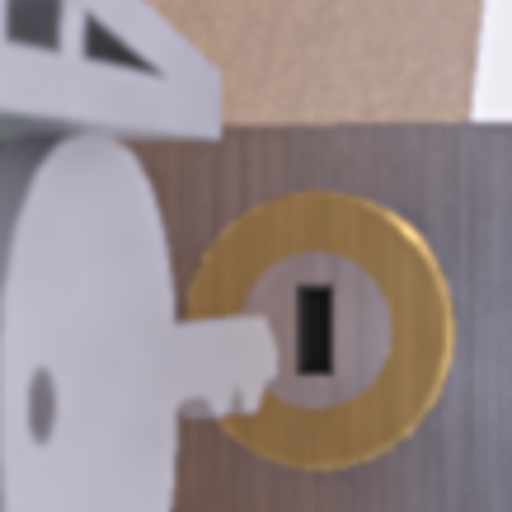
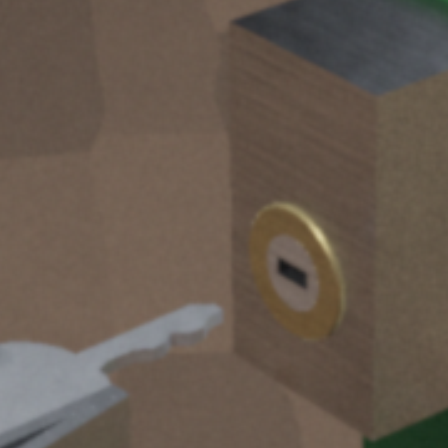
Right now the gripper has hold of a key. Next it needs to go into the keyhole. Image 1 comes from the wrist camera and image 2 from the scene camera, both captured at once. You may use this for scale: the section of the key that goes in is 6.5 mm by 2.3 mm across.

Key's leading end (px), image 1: [261, 361]
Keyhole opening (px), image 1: [315, 329]
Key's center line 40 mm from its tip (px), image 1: [65, 395]
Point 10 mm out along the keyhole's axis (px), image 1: [283, 329]
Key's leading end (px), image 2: [218, 313]
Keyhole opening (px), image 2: [292, 273]
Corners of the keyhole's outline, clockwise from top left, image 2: [277, 256], [307, 273], [307, 290], [277, 273]
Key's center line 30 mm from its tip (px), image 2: [62, 381]
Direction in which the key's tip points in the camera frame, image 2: [0.79, -0.34, 0.51]
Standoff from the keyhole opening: 17 mm
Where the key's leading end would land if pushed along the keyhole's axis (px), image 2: [302, 279]
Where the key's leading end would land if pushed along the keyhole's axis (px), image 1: [315, 359]

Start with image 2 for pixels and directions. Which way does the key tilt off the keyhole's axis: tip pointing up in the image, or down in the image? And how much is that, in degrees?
Up, 2°

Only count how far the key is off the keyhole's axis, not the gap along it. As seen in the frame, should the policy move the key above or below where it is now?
Above

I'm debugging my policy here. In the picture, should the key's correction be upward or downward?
Upward

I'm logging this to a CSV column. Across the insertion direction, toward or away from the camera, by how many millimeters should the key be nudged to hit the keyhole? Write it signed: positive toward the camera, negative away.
-2

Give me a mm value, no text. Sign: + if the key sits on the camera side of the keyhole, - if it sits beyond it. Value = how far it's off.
2

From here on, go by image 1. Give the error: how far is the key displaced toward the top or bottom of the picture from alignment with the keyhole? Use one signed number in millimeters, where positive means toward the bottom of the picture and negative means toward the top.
+2 mm

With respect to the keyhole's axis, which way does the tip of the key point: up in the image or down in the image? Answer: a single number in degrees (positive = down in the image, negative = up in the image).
-2

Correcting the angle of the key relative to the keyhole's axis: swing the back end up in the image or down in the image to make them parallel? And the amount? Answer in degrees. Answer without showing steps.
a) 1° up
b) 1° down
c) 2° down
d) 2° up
d
